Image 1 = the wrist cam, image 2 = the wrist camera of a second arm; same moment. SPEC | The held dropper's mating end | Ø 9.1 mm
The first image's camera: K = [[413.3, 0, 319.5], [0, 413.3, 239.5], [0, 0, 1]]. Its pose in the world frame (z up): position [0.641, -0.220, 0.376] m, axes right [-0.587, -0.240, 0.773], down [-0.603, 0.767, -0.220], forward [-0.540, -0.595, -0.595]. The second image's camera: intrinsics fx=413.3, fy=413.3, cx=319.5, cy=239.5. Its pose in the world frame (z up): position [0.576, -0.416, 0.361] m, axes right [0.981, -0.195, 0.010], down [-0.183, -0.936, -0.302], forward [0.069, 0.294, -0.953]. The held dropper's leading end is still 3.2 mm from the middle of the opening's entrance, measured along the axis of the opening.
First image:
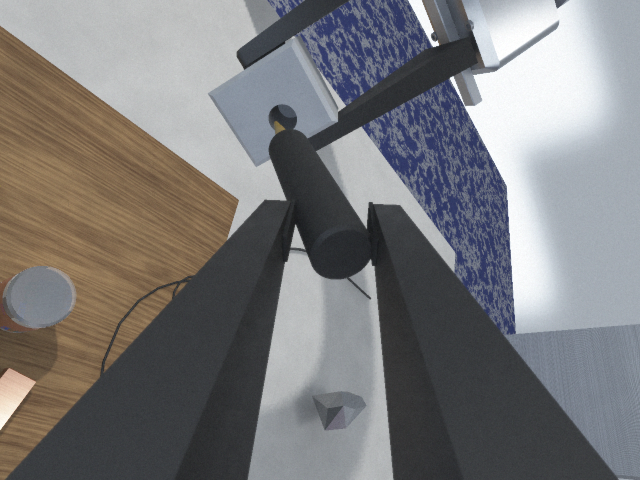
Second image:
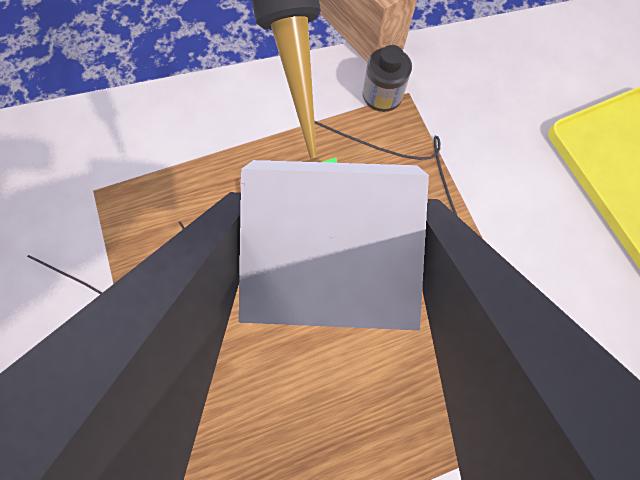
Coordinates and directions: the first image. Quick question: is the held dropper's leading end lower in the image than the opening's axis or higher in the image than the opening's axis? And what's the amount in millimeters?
lower, 1.1 mm
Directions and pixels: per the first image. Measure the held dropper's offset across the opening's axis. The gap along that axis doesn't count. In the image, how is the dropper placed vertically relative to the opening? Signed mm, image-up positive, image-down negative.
-1.1 mm
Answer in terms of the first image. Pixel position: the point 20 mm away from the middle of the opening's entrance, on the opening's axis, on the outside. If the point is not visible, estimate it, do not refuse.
(276, 130)
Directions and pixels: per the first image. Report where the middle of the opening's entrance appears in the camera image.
(282, 119)
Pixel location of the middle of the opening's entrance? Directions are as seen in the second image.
(311, 169)
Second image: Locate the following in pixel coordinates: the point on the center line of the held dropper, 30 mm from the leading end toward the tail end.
(291, 33)
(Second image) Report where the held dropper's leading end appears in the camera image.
(313, 157)
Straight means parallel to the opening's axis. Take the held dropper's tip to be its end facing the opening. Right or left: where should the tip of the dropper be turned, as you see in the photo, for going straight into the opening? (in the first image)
right
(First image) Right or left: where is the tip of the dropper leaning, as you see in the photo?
left
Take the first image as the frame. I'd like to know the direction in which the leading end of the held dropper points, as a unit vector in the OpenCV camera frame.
[-0.24, -0.53, 0.82]
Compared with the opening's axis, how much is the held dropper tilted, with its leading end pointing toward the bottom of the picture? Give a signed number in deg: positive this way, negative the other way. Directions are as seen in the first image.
-4
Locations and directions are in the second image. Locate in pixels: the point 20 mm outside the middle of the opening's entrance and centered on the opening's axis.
(313, 89)
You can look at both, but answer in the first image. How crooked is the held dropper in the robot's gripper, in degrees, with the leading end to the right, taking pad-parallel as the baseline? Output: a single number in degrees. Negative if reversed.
-16
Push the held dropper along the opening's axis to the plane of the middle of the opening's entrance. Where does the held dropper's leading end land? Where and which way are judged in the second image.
(313, 170)
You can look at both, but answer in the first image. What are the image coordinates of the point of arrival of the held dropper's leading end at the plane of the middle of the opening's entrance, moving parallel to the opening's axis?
(276, 121)
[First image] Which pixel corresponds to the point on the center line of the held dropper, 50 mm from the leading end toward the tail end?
(298, 166)
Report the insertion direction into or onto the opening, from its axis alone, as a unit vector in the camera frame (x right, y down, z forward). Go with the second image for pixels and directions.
[-0.03, 1.00, 0.09]
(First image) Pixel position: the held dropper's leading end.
(275, 123)
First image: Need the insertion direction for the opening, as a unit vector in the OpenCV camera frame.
[0.04, -0.48, 0.88]
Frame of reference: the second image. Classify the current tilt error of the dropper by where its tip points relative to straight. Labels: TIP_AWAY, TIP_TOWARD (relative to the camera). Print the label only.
TIP_AWAY
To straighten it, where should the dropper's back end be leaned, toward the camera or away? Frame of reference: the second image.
It should be leaned away from the camera.
